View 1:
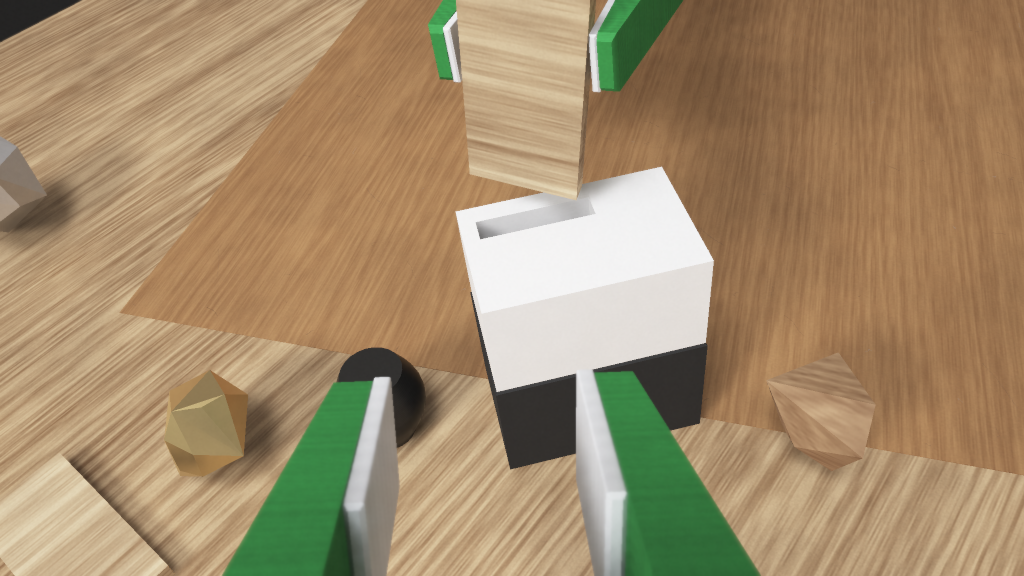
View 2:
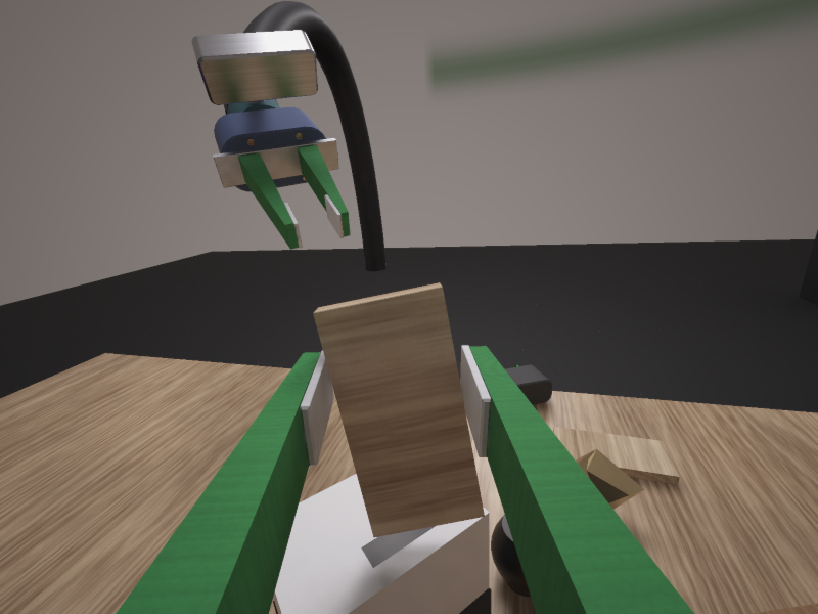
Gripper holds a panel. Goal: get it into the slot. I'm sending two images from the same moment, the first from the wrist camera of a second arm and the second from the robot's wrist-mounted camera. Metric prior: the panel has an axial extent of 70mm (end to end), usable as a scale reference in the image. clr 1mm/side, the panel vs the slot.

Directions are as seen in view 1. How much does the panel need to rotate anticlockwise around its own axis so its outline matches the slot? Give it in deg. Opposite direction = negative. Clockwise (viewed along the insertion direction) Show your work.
Across its bottom, its midline runs from (473, 167) to (579, 193)
Matched to the slot, that would run from (470, 190) to (579, 171)
So it's rolled about 32° clockwise
So: 32

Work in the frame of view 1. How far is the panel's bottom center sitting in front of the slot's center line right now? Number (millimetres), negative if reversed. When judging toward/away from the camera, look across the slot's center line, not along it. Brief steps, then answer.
View 1: bottom at (525, 180), slot at (535, 218)
View 2: bottom at (428, 519), slot at (415, 526)
Let g be the gap along the axis, d the offset away from view 1's camera, and s the offset to the right in view 1
s ≈ -1.6 mm
In view 1 it looks 11.5 mm out along the axis: 0.75 g + 0.67 d = 11.5
In view 2 it looks 1.3 mm out along the axis: 0.65 g - 0.7 d - 0.28 s = 1.3
Solving: g = 9.0 mm, d = 7.1 mm
So: -7.1

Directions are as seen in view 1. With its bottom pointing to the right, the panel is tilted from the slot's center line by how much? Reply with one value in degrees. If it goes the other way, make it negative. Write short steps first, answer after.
Bottom at (525, 180)
50 mm back along its center line: (525, 44)
If it were straight, that would be at (507, 30)
The difference has a component of 15.3 px to the right
At about 3.93 px/mm, that's 15.3 / 3.93 = 3.9 mm
Its top leans asin(3.9 / 50) = 4° that way, so its bottom points to the left
So: -4

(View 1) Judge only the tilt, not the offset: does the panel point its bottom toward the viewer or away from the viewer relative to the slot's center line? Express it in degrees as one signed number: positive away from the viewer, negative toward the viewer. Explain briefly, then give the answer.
If it were straight, the panel would be seen about 51° from end-on
It's seen about 43° from end-on
Its top leans 51 - 43 = 8° toward the viewer, so its bottom points away from the viewer
So: 8

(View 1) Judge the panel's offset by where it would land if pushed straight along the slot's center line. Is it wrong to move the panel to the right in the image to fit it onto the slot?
No

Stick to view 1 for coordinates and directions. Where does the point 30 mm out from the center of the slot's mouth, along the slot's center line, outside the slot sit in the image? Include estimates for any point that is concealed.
(526, 137)

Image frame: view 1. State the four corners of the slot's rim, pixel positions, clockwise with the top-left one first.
(475, 222), (588, 197), (595, 213), (480, 239)

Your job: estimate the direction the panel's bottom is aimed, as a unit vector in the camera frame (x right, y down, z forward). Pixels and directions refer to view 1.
[0.01, 0.59, 0.81]

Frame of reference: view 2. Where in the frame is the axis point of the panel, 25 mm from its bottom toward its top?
(412, 448)

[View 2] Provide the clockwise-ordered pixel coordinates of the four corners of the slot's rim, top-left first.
(360, 547), (449, 491), (464, 506), (373, 568)

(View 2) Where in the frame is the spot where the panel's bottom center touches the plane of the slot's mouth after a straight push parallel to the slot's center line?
(429, 541)

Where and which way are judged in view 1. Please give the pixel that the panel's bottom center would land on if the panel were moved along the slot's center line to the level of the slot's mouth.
(528, 203)

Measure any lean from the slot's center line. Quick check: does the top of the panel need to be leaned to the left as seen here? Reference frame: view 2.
No.

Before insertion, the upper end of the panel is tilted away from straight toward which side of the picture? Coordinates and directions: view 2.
Left

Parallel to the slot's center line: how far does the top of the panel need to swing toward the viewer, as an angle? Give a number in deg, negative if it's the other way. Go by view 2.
6

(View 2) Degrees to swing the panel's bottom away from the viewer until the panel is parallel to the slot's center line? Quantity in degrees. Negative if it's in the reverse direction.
6
